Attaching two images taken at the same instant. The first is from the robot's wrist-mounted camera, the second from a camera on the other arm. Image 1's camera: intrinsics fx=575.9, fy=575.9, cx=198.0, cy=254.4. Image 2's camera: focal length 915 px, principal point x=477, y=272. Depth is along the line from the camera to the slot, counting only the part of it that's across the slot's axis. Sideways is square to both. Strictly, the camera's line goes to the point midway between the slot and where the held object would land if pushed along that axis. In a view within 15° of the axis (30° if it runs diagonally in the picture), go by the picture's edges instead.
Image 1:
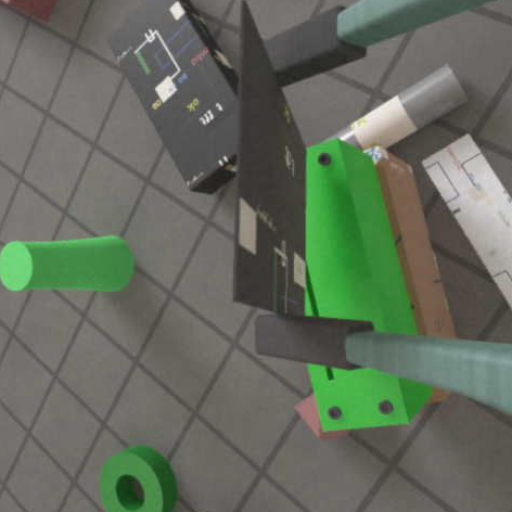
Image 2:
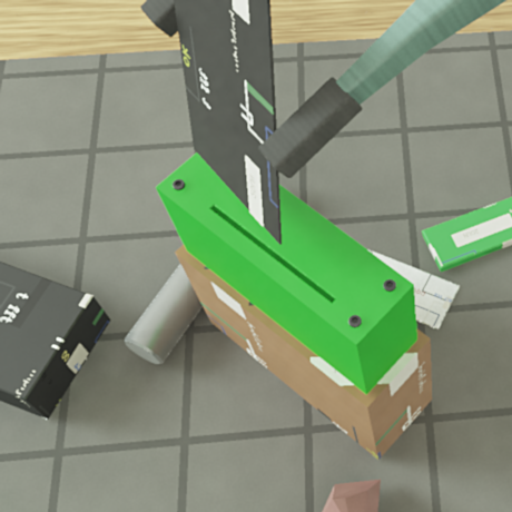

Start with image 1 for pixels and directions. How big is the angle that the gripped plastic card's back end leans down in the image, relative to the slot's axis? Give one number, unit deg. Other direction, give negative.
-8
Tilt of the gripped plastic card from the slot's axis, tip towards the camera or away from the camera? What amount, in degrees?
14 degrees away
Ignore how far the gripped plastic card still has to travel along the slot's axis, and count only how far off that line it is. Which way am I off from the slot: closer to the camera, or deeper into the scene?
Closer to the camera.
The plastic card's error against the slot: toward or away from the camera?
Toward
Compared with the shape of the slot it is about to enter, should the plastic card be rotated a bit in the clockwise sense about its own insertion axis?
No
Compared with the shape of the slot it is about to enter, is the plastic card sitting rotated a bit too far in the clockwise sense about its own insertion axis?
Yes
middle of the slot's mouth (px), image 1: x=311, y=296
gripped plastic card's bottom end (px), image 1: x=304, y=233
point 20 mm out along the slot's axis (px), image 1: x=288, y=300
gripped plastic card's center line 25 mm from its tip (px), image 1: x=292, y=217
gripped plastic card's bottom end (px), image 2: x=236, y=195
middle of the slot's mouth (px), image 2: x=271, y=252
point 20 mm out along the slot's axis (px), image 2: x=260, y=219
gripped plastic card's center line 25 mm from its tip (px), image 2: x=230, y=134
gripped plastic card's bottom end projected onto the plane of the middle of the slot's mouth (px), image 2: x=241, y=208
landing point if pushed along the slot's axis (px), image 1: x=313, y=234
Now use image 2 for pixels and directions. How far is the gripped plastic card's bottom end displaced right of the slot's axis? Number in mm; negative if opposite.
-4.5
